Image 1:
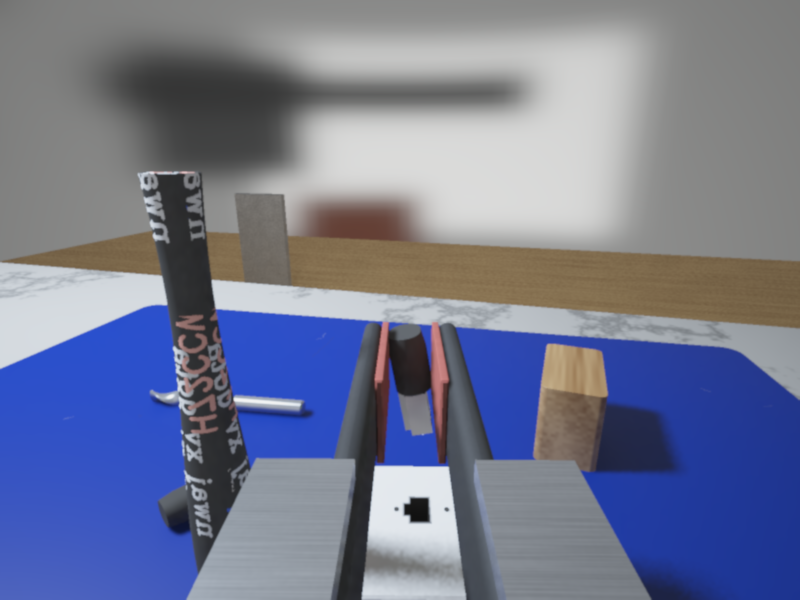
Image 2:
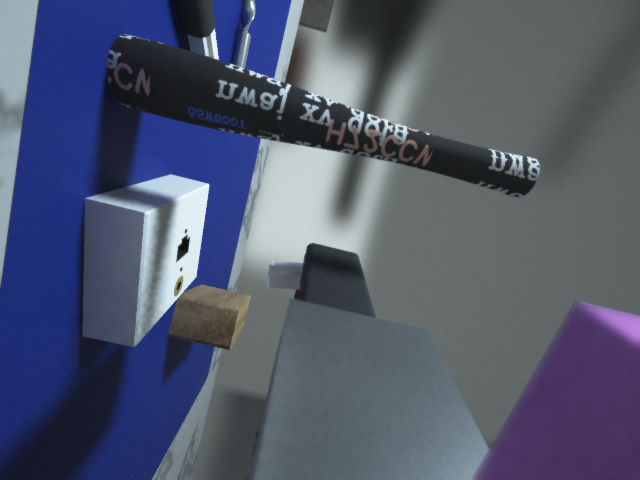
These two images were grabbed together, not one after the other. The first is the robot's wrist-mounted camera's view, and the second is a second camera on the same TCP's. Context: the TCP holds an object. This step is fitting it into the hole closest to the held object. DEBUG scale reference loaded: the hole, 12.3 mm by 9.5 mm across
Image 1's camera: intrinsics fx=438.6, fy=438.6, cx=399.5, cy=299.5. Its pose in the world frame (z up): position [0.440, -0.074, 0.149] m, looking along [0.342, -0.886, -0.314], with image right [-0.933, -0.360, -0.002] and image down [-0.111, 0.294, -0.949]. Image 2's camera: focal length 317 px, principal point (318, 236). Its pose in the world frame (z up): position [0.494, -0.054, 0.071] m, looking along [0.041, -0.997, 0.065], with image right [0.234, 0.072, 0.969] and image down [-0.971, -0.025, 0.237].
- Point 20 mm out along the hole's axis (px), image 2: (228, 259)
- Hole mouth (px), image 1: (419, 509)
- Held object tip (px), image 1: (421, 424)
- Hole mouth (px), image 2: (183, 249)

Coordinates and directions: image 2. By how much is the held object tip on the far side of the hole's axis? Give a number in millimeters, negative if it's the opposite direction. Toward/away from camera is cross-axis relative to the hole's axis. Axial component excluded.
-3.9

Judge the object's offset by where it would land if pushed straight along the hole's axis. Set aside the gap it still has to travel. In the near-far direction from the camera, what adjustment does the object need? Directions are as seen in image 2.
Move it farther from the camera.
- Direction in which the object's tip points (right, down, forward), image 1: [0.18, 0.93, 0.32]
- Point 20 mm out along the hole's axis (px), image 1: (420, 464)
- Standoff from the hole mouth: 40.0 mm

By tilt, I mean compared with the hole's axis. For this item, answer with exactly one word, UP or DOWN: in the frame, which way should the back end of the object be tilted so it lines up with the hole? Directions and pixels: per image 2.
DOWN
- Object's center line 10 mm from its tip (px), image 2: (293, 276)
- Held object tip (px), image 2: (270, 274)
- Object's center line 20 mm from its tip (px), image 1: (411, 371)

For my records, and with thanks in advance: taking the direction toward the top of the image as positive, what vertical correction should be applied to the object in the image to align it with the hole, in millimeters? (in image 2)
+2.1 mm
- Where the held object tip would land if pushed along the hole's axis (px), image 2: (178, 253)
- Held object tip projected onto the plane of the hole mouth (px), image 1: (420, 519)
